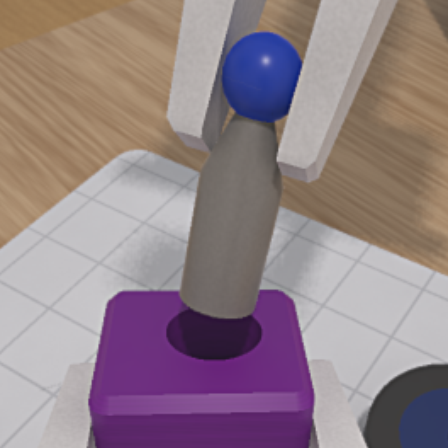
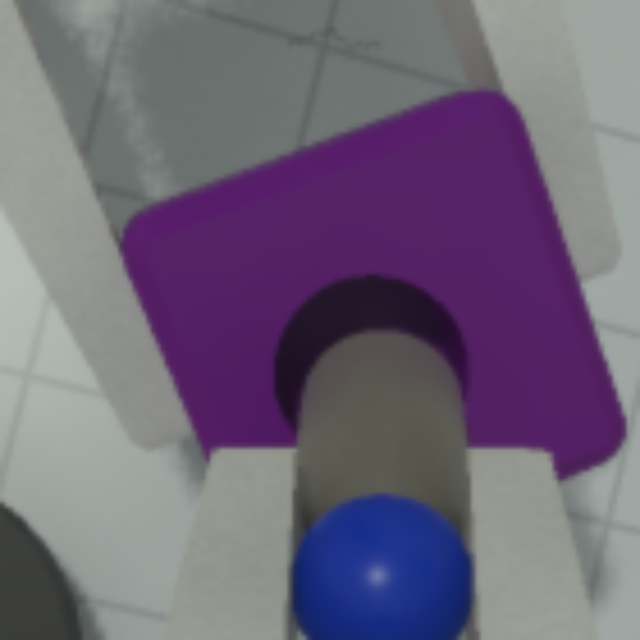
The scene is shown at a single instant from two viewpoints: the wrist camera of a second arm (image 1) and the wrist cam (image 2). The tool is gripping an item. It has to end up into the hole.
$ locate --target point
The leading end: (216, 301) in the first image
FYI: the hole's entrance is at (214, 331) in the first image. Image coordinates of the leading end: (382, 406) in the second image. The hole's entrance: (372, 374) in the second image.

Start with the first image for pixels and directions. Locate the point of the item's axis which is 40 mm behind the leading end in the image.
(262, 81)
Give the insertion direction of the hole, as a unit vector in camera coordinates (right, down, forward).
[-0.04, 0.77, 0.64]
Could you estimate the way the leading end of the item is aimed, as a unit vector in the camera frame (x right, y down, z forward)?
[-0.22, 0.82, 0.52]
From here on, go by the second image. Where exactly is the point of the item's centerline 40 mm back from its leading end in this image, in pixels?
(382, 584)
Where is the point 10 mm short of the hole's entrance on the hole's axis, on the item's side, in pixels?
(387, 389)
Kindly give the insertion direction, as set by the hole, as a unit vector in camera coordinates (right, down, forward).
[-0.23, -0.23, 0.95]
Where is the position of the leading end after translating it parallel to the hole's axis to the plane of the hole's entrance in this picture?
(375, 397)
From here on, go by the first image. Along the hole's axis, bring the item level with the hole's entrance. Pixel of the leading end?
(216, 324)
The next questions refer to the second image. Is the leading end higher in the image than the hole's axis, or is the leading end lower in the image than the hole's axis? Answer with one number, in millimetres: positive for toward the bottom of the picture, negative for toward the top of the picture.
2
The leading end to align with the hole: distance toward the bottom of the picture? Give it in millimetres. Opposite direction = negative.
-2
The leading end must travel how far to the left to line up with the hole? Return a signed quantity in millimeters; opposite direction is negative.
0
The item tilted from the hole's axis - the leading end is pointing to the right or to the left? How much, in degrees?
right, 8°
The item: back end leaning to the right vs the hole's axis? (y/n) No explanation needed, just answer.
no
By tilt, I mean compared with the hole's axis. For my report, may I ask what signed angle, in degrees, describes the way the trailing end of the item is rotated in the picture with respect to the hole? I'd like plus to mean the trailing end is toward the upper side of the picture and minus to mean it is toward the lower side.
-10°
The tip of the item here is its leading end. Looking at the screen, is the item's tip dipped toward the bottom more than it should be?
No
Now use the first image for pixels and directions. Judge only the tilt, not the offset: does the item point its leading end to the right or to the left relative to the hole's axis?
left
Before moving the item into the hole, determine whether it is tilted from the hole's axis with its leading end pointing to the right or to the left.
left
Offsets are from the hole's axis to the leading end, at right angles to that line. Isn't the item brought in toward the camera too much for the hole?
No
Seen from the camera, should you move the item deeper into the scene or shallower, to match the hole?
Shallower
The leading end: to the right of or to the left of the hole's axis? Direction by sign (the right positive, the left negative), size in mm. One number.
1
